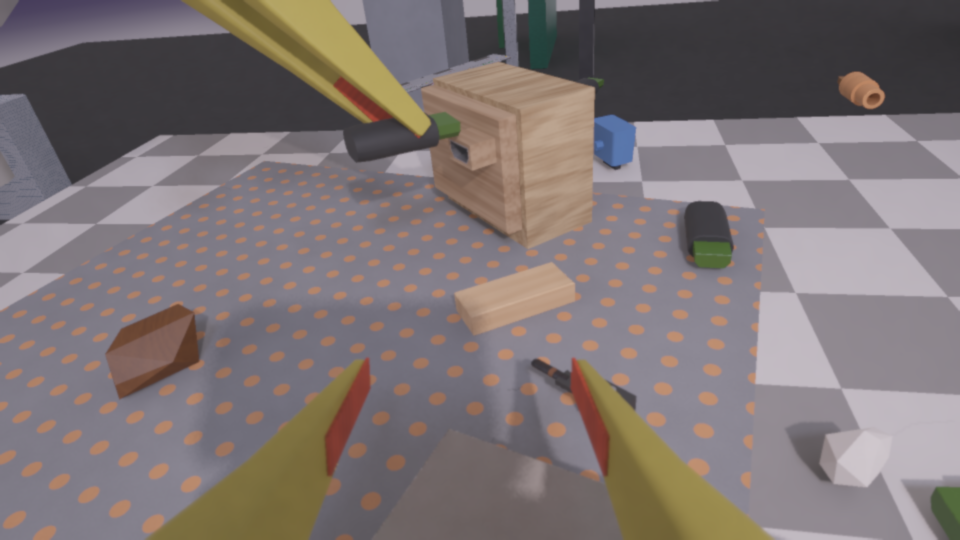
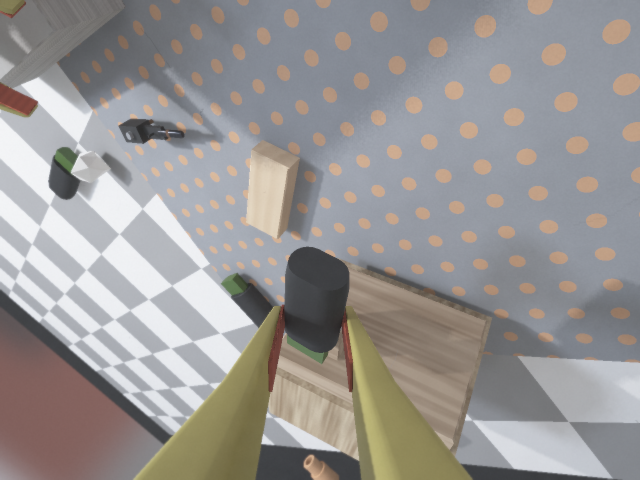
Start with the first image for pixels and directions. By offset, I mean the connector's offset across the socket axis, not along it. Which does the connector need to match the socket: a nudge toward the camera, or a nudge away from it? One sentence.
It needs a nudge away from the camera.
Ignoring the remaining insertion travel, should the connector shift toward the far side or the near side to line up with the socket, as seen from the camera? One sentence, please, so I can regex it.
It should shift toward the far side.
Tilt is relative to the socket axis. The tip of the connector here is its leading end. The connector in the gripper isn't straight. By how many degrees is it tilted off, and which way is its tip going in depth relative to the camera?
3°, tip toward the camera
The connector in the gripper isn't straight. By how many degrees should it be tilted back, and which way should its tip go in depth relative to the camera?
3°, tip away from the camera
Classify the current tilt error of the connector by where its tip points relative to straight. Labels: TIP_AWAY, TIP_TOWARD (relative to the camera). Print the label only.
TIP_TOWARD
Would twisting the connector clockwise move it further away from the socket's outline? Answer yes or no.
Yes
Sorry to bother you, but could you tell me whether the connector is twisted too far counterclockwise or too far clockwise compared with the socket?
Clockwise
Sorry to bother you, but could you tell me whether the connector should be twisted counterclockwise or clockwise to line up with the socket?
Counterclockwise
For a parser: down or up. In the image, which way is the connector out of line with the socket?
up
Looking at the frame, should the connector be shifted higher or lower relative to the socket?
Lower
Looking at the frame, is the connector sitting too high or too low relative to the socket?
Too high
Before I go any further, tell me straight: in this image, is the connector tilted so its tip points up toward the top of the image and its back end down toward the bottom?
No
